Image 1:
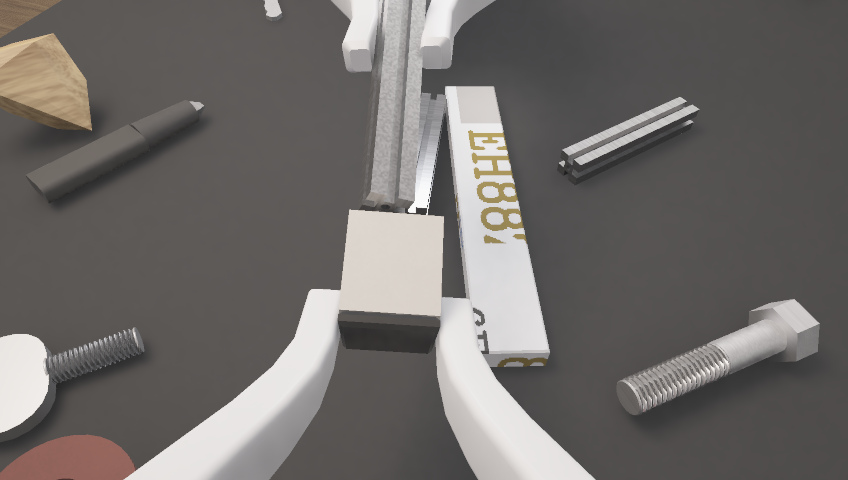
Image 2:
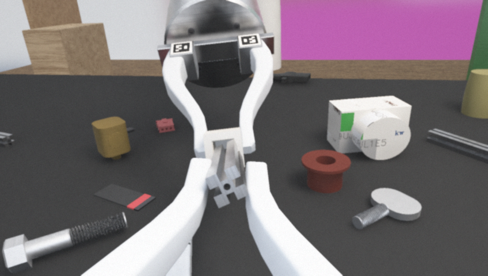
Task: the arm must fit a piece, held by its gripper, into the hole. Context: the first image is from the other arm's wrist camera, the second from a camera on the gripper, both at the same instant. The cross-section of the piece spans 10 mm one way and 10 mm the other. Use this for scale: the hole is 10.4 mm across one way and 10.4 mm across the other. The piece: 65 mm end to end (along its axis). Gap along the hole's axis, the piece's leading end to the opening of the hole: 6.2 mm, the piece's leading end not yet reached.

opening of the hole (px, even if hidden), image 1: (395, 232)
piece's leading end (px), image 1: (385, 206)
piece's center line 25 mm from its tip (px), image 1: (392, 115)
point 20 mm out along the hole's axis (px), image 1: (400, 154)
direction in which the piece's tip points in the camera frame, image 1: [-0.04, 0.90, -0.43]
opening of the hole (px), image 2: (224, 151)
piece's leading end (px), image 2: (228, 152)
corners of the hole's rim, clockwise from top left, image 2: (212, 142), (233, 139), (235, 159), (215, 162)
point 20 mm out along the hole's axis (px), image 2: (222, 157)
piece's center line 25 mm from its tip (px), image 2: (228, 161)
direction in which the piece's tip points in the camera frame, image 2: [-0.03, -0.12, 0.99]
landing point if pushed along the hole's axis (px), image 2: (229, 150)
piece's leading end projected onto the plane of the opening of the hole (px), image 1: (383, 232)
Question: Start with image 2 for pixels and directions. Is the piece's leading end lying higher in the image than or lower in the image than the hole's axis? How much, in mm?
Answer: 0.2 mm higher
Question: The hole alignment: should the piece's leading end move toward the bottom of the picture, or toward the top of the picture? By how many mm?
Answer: 0.2 mm down
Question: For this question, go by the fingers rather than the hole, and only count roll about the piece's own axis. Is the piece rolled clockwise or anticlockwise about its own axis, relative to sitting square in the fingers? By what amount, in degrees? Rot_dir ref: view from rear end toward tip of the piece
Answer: 28 degrees anticlockwise
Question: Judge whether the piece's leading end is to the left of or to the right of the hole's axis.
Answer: right
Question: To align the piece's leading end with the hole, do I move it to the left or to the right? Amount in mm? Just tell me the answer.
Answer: 2.6 mm left
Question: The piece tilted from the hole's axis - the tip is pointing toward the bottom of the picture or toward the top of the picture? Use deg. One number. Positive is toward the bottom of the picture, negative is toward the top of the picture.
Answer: -1
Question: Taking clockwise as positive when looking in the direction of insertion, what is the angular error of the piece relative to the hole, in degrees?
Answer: -18°
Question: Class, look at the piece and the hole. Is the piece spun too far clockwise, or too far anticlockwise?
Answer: anticlockwise
